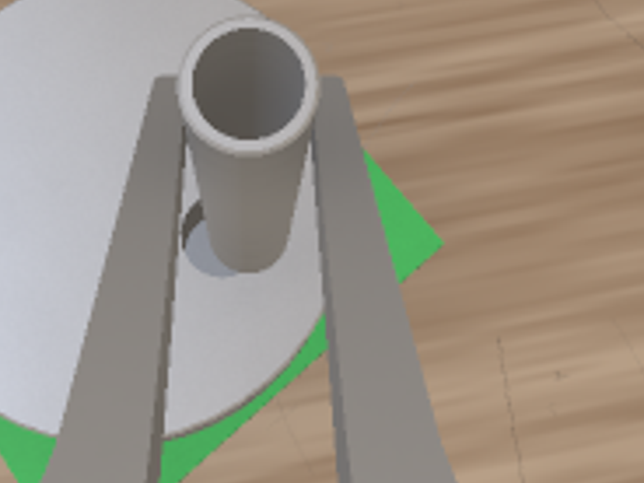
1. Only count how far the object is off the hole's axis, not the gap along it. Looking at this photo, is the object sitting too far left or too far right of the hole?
It's sitting too far right.
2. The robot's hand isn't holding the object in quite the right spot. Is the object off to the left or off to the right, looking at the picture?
It's off to the right.
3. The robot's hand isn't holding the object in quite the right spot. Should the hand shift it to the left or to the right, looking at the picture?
It should shift it to the left.
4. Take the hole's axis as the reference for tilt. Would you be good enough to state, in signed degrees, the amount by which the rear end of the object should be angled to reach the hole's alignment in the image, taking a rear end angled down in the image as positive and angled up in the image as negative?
-2°
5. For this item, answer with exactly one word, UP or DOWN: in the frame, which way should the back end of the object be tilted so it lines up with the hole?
UP
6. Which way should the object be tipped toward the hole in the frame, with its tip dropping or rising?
dropping
